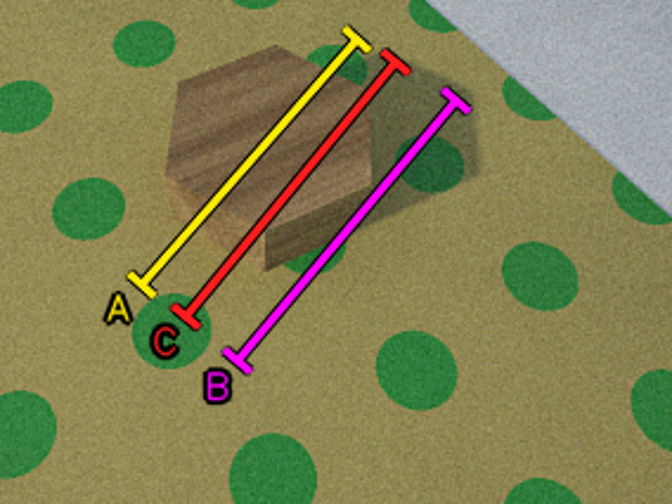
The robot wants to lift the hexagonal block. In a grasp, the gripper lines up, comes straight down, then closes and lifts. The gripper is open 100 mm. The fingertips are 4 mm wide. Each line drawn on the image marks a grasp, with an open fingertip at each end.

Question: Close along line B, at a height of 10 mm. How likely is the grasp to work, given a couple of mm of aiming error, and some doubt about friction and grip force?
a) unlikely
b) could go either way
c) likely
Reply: a
